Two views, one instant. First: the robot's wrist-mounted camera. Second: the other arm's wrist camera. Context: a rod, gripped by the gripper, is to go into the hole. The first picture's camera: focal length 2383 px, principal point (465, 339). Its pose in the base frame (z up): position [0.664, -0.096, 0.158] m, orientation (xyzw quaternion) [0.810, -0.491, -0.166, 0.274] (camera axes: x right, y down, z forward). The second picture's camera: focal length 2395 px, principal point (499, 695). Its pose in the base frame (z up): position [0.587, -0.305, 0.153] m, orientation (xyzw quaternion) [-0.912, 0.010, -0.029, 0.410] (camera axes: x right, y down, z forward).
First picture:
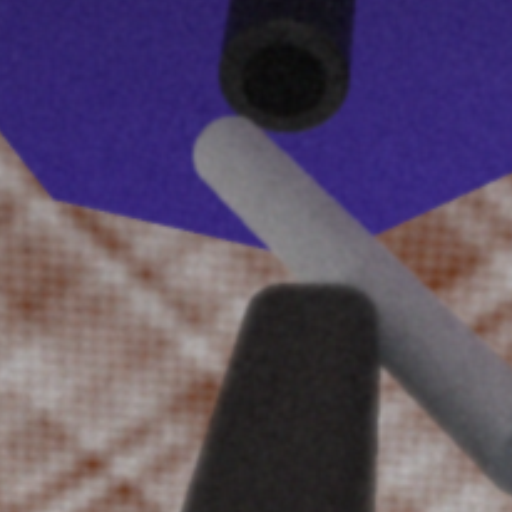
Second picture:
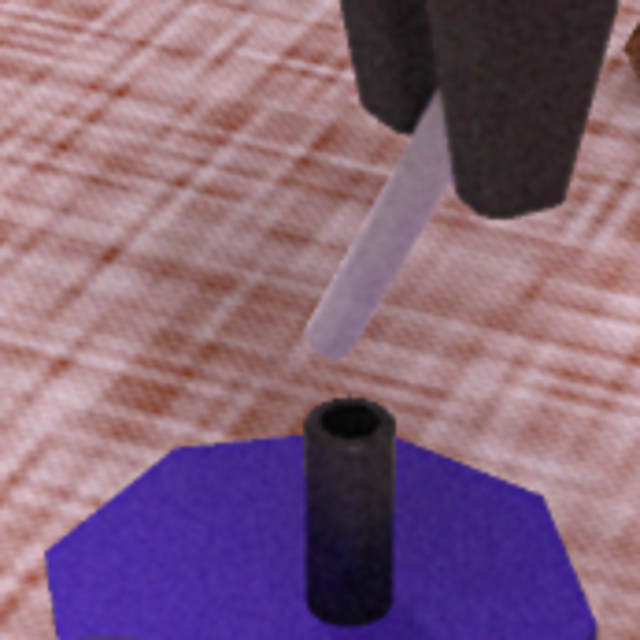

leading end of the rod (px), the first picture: (227, 150)
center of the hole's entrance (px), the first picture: (283, 80)
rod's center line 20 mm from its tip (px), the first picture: (355, 278)
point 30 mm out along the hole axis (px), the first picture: (250, 366)
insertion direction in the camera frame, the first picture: [0.00, -0.61, 0.79]
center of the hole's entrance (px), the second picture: (350, 421)
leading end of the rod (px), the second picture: (328, 338)
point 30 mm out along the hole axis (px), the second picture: (351, 125)
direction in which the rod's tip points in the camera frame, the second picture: [-0.39, 0.45, 0.81]
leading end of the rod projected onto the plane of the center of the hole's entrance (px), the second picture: (329, 405)
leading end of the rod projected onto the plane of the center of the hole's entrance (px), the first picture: (236, 88)
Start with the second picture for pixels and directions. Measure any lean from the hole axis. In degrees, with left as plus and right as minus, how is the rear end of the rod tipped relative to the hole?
-19°
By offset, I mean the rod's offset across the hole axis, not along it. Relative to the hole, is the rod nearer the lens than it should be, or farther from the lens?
Farther
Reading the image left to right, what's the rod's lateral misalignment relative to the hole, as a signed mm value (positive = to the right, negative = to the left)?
-1.9 mm
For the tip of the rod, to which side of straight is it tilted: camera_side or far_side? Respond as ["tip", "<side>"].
["tip", "far_side"]
